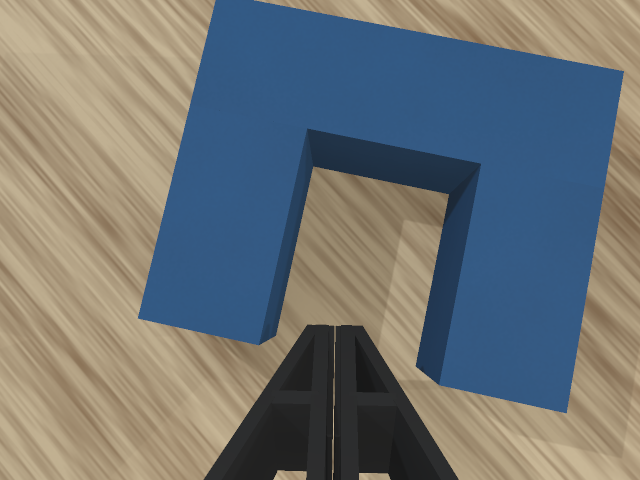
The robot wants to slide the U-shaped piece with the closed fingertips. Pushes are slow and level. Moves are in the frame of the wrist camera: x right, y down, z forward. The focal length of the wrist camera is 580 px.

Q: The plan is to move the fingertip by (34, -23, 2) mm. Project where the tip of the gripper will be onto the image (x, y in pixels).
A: (492, 243)

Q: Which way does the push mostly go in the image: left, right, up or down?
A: right

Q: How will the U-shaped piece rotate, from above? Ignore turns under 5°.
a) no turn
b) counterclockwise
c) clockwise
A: b

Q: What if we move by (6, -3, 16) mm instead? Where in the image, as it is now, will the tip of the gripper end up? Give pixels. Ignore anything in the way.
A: (359, 328)

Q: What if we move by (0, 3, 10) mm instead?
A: (333, 357)

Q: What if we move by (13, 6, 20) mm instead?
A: (383, 361)

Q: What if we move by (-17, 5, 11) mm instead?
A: (258, 364)
